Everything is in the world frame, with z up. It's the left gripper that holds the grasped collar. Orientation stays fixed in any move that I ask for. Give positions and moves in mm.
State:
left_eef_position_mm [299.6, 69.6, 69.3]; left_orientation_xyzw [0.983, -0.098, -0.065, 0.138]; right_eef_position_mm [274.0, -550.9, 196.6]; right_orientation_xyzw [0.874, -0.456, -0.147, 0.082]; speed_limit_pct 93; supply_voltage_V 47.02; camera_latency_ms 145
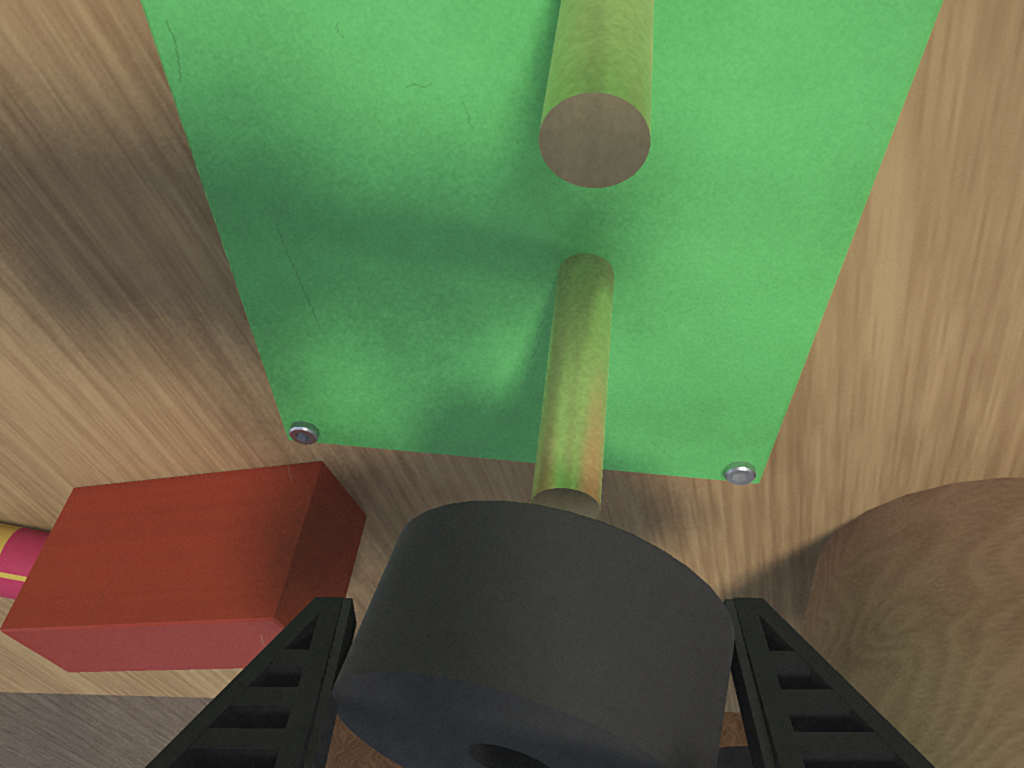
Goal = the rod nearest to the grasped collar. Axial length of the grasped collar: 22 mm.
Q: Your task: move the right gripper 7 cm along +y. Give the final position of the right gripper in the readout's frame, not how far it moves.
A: [274.0, -480.9, 196.6]
